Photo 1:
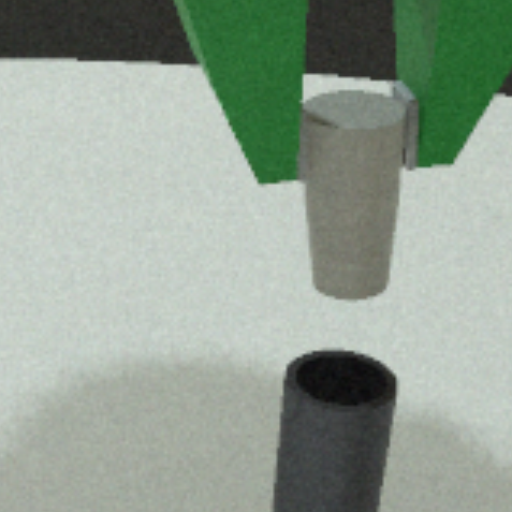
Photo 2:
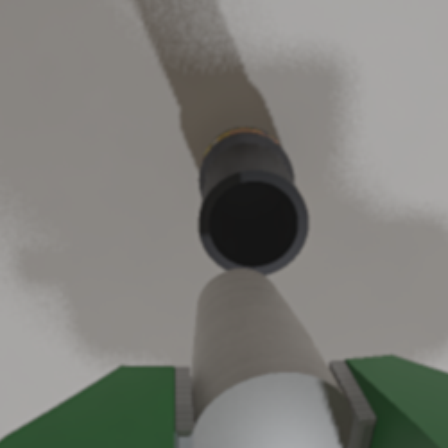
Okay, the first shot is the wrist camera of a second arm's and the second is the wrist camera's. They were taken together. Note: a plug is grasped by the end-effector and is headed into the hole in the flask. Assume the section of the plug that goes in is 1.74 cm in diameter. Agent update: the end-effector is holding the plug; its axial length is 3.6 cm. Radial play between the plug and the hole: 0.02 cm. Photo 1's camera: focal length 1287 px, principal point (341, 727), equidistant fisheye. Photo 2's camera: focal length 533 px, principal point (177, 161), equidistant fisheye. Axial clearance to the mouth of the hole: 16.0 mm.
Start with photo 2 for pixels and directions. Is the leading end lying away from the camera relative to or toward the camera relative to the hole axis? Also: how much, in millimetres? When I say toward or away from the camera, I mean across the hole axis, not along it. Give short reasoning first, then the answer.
Photo 2: leading end at (238, 307), hole at (253, 225)
Photo 1: leading end at (350, 281), hole at (341, 379)
Let g be the gap along the axis, d the offset away from photo 2's camera, and s the offset to the right in photo 2
s ≈ -4.1 mm
In photo 2 it looks 13.7 mm out along the axis: 0.29 g + 0.96 d + 0.06 s = 13.7
In photo 1 it looks 19.2 mm out along the axis: 0.84 g + 0.48 d - 0.24 s = 19.2
Solving: g = 16.2 mm, d = 9.6 mm
So: 9.6 mm away

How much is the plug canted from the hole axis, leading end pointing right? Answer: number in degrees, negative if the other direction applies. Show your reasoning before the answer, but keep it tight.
Leading end at (238, 307)
30 mm back along its center line: (266, 409)
If it were straight, that would be at (241, 410)
The difference has a component of 25.0 px right
At about 8.25 px/mm, that's 25.0 / 8.25 = 3.0 mm
Its rear end leans asin(3.0 / 30) = 6° that way, so its leading end points left
So: -6

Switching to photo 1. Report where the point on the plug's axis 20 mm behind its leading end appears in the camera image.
(352, 188)

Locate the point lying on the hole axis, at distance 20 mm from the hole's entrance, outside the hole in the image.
(353, 289)

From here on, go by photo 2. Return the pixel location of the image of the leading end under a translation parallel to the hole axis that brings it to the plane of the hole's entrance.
(237, 273)

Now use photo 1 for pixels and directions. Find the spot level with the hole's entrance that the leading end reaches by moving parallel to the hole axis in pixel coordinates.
(341, 350)

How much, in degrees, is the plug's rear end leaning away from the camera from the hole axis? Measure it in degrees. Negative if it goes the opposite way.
-2
